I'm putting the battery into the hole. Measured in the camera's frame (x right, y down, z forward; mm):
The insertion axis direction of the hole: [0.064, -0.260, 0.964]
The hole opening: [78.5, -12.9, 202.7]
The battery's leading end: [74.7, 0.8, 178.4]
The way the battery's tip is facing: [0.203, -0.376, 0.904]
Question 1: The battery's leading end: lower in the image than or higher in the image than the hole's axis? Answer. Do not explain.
Lower

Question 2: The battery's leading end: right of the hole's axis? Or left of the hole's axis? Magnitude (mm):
Left, 2.0 mm

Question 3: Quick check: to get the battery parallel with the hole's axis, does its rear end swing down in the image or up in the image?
Up

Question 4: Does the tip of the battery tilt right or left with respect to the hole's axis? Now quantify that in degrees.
Right, 8.1 degrees
